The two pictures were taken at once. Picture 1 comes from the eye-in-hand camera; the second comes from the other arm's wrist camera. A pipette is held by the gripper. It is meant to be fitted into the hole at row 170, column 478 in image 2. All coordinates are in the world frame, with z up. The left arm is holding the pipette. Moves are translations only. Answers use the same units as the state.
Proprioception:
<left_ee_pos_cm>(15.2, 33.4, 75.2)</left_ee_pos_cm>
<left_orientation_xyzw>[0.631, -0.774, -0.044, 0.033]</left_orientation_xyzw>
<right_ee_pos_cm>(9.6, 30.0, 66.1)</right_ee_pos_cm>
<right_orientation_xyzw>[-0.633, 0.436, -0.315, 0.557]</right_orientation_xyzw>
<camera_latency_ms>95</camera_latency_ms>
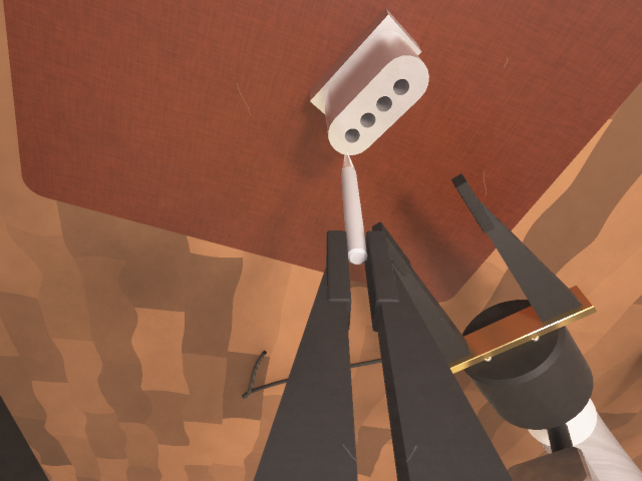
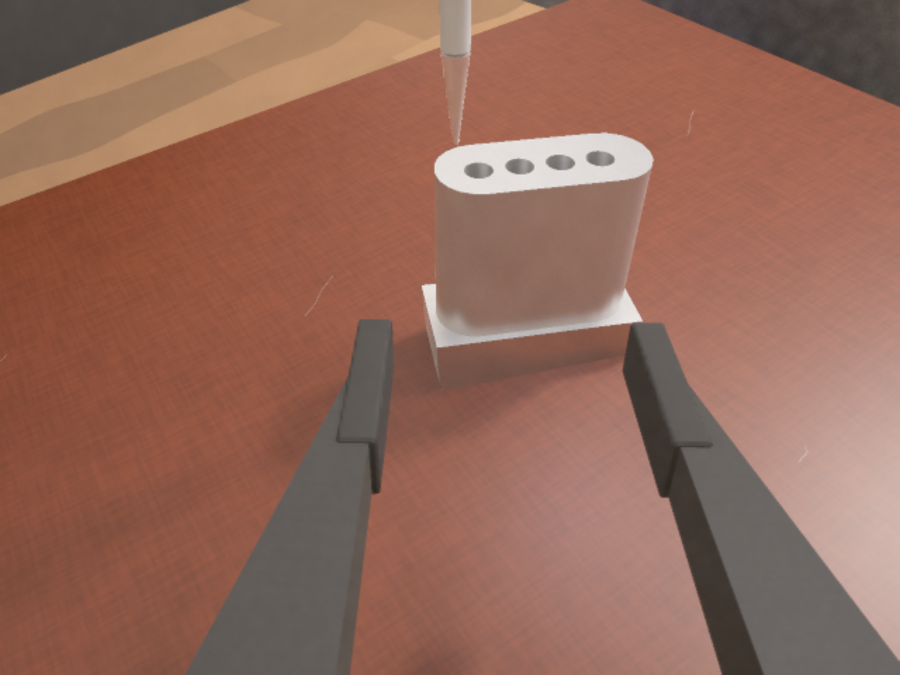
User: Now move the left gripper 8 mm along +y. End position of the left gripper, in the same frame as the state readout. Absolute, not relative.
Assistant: (15.2, 34.2, 75.2)

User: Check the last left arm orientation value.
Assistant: [0.631, -0.774, -0.044, 0.033]
